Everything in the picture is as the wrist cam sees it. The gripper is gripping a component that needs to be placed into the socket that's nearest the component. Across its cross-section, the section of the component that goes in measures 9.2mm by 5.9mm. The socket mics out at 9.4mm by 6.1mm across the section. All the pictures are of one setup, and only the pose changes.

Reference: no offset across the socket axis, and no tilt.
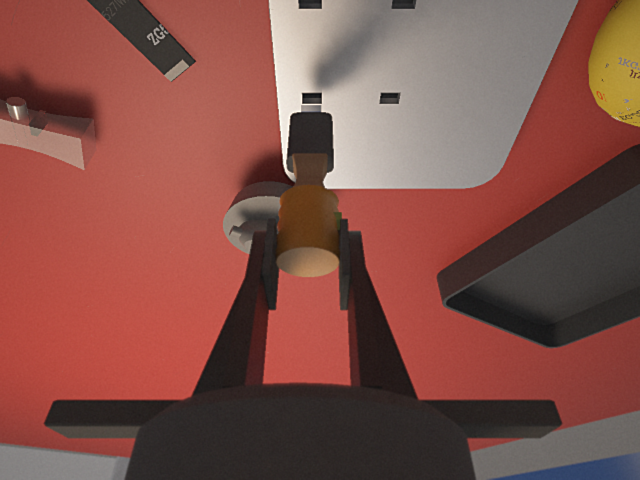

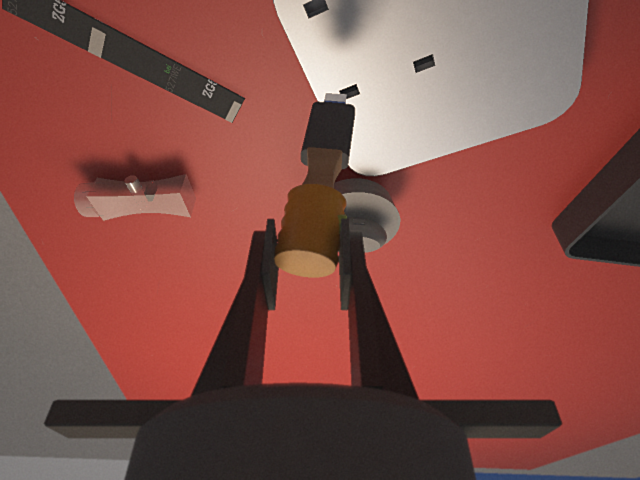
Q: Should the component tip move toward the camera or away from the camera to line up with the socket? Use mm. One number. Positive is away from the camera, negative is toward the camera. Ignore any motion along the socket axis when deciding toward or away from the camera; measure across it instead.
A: +9.6
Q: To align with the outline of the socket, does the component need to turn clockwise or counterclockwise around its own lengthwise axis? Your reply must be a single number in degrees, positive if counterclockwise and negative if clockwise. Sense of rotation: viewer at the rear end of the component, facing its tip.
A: +23
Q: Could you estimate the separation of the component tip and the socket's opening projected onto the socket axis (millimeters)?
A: 21.3 mm

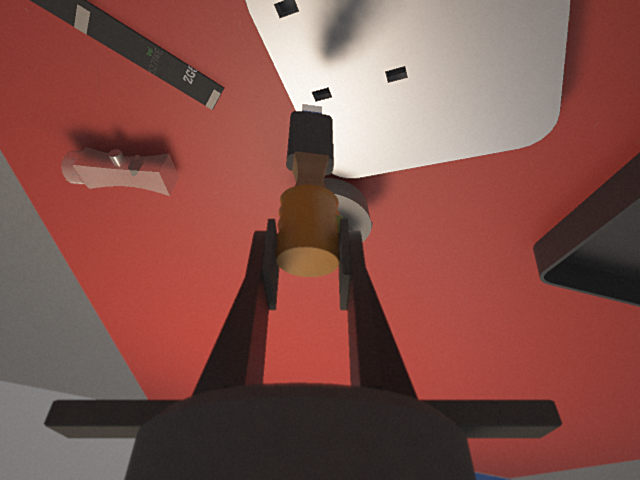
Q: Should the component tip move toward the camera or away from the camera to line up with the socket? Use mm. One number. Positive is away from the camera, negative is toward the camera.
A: +3.4
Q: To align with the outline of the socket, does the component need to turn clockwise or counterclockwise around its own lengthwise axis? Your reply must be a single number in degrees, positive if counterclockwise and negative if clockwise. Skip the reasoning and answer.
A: +30
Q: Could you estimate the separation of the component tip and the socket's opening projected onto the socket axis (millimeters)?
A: 19.0 mm
